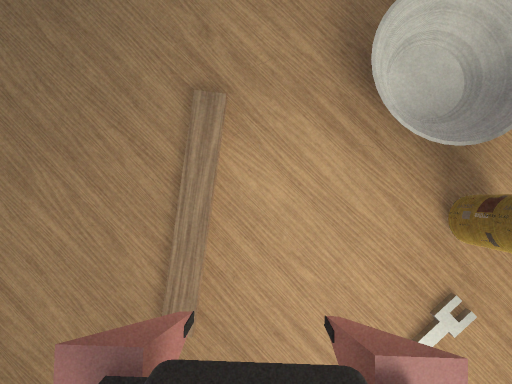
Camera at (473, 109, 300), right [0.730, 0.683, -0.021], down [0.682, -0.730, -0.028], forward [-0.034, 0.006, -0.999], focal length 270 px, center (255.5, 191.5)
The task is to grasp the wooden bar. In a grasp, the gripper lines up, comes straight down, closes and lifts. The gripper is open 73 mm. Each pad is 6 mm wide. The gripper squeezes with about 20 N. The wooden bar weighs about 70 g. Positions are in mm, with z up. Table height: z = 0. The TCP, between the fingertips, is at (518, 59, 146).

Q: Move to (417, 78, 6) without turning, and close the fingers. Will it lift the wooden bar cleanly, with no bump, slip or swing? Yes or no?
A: Yes
